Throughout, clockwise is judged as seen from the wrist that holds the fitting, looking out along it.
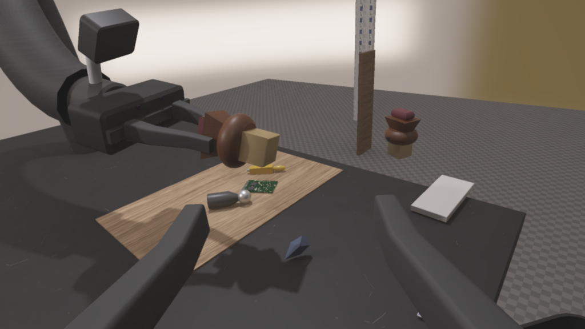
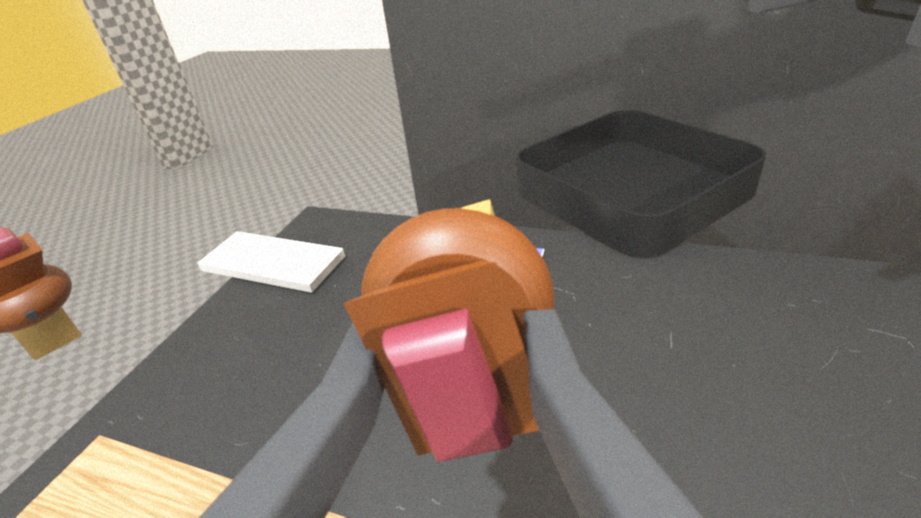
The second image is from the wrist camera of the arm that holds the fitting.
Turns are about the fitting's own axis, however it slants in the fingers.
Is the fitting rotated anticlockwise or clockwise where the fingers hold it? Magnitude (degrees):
14° anticlockwise
